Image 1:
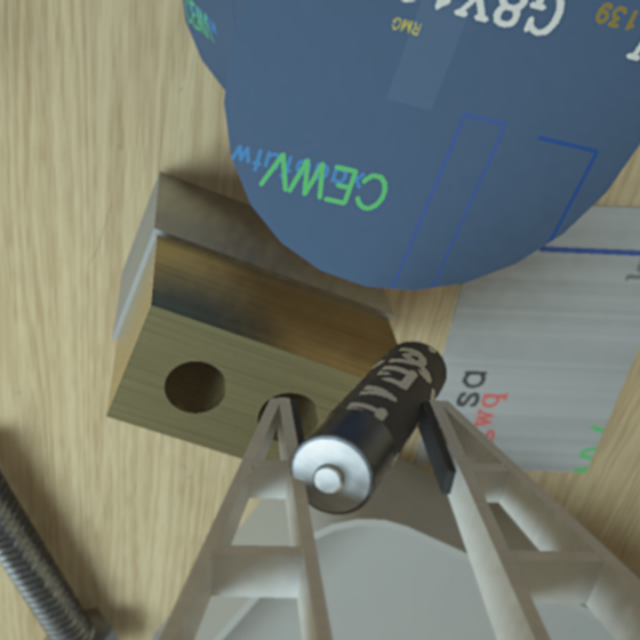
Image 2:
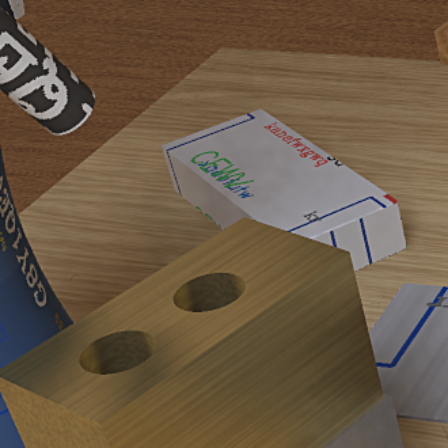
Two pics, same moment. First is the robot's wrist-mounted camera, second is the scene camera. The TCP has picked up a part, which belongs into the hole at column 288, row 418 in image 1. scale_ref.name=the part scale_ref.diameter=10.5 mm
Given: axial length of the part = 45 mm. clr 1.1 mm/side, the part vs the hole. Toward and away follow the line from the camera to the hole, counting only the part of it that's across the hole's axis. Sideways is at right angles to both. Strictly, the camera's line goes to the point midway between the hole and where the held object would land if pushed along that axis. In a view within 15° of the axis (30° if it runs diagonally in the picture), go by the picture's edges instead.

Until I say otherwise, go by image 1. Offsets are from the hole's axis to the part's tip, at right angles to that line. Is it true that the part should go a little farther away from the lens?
Yes
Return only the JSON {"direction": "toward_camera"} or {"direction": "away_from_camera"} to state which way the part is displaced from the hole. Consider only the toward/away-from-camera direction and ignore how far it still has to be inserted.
{"direction": "toward_camera"}
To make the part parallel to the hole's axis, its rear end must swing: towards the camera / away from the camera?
away
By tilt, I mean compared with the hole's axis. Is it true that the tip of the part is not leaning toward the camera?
Yes
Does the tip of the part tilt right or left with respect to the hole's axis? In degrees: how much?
right, 21°
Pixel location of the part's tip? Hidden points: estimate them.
(413, 371)
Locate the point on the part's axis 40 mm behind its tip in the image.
(340, 464)
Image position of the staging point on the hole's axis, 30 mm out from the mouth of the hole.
(303, 515)
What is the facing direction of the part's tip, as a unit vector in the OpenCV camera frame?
[0.47, -0.35, 0.81]
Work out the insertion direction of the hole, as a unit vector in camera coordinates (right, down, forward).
[0.03, -0.60, 0.80]
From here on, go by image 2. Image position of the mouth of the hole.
(209, 292)
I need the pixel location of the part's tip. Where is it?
(72, 112)
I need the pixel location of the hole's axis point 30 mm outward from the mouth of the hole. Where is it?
(160, 137)
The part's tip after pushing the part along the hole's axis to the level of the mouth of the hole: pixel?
(116, 236)
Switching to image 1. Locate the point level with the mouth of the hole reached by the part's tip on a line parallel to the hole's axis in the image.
(385, 298)
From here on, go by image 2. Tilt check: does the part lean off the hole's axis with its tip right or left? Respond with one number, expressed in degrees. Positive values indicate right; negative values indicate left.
+25
